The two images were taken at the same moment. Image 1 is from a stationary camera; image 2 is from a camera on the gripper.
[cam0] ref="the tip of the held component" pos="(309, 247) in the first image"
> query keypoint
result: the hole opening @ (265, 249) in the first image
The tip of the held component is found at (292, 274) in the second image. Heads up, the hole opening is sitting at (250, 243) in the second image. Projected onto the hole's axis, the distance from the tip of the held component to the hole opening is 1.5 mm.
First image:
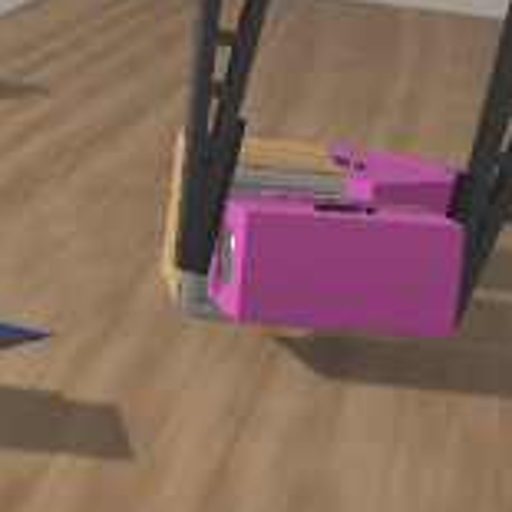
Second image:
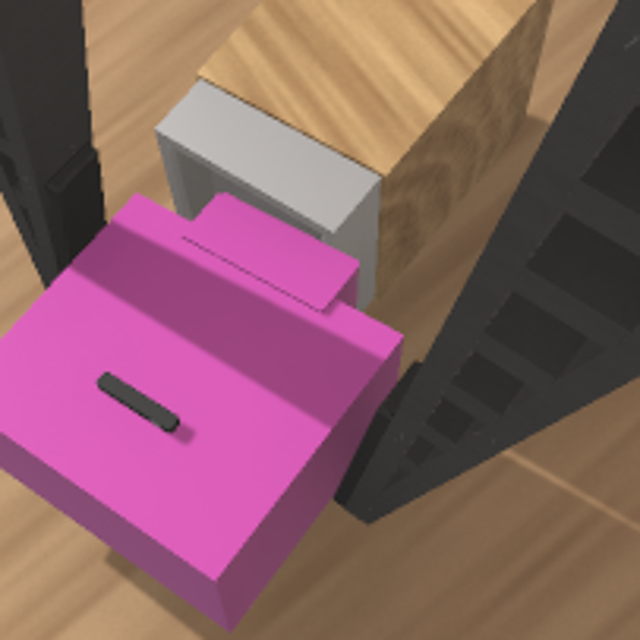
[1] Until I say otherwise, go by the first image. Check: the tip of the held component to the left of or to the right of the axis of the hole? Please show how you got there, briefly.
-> Tip at (309, 247), hole at (265, 249)
Gap along the axis ≈ 1.5 mm
Pushed straight in, it lands at (309, 246)
Its miss has a component of 43.6 px to the right
Scale that way ≈ 4.51 px/mm
Offset = 43.6 / 4.51 = 9.7 mm
Answer: right

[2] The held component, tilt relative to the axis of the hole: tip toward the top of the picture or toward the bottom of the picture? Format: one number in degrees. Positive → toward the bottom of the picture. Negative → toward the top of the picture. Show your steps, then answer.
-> Tip at (309, 247)
30 mm back along its center line: (334, 263)
If it were straight, that would be at (327, 273)
The difference has a component of 9.7 px toward the top of the picture
At about 4.65 px/mm, that's 9.7 / 4.65 = 2.1 mm
Its rear end leans asin(2.1 / 30) = 4° that way, so its tip points toward the bottom of the picture
Answer: 4

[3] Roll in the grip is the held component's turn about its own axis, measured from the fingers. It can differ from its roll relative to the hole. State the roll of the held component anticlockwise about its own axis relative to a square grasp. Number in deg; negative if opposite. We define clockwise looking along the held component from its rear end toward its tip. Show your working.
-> Across its tip, its midline runs from (305, 298) to (314, 196)
Square in the fingers, that would run from (296, 297) to (323, 197)
So it's rolled about 9° anticlockwise
Answer: 9

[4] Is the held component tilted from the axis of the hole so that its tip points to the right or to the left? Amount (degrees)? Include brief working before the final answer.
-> Tip at (309, 247)
30 mm back along its center line: (334, 263)
If it were straight, that would be at (327, 273)
The difference has a component of 7.3 px to the right
At about 4.72 px/mm, that's 7.3 / 4.72 = 1.5 mm
Its rear end leans asin(1.5 / 30) = 3° that way, so its tip points to the left
Answer: left, 3°

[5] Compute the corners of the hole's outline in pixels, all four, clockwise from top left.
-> (212, 182), (333, 195), (317, 314), (197, 302)

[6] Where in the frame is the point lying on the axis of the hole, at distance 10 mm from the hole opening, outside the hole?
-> (270, 257)

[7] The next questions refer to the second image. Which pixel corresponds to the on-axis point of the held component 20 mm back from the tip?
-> (213, 369)

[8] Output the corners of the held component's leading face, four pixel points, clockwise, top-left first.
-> (225, 192), (359, 261), (354, 349), (237, 285)

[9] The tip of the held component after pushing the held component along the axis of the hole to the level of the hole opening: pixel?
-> (298, 267)

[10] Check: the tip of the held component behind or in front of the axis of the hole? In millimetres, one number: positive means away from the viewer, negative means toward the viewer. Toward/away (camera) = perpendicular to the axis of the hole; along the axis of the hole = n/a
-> -5.4
